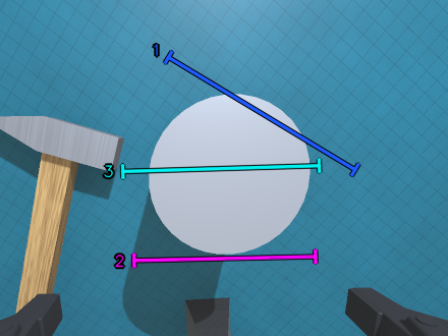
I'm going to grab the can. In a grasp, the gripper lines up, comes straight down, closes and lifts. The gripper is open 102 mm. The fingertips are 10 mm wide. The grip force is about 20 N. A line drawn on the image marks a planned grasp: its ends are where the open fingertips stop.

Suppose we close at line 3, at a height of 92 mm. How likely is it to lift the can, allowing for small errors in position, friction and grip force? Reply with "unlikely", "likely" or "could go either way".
likely
